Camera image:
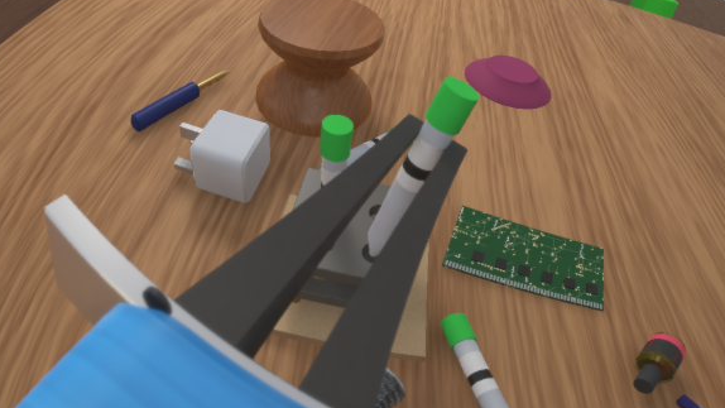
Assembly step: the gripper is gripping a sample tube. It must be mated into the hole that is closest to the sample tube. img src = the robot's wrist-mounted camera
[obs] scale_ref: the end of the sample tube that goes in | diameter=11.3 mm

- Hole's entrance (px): (375, 253)

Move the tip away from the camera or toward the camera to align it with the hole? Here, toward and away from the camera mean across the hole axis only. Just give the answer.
Away

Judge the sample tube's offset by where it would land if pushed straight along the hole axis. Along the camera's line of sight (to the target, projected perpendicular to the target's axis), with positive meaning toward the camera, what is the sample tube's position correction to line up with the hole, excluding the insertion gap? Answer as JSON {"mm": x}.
{"mm": -7.7}
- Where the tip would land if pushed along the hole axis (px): (371, 266)
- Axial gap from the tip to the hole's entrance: 8.6 mm
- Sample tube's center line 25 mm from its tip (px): (393, 213)

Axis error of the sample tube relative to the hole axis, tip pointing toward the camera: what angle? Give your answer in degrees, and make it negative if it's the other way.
7

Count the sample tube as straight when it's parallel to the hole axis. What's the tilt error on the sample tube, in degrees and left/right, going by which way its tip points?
14° left

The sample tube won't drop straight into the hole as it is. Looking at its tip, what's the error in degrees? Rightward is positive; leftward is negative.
-14°
